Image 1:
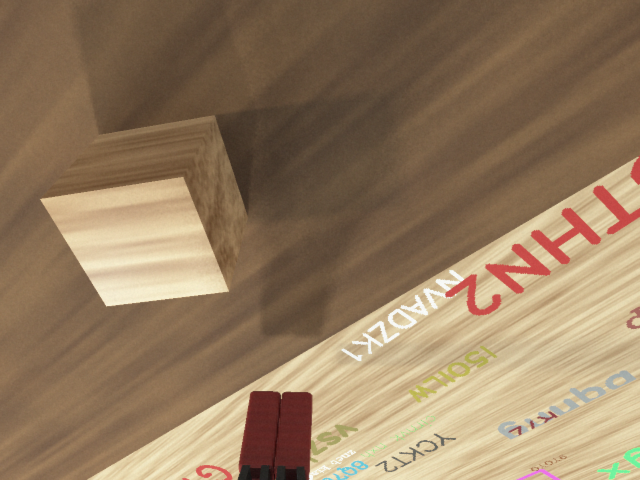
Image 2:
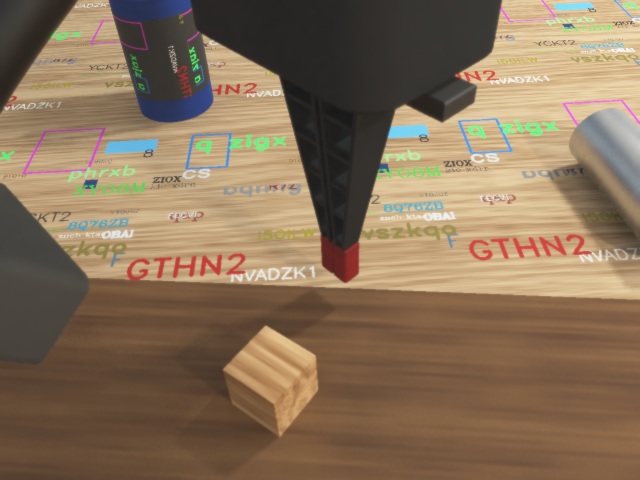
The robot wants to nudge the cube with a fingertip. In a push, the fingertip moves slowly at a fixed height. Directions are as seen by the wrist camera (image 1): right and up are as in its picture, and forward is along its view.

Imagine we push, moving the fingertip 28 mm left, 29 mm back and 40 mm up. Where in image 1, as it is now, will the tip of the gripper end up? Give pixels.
(116, 238)

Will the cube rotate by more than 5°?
Yes

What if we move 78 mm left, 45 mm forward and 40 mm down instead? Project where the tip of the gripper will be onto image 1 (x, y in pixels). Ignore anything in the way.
(61, 474)

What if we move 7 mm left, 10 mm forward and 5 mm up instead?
(259, 370)
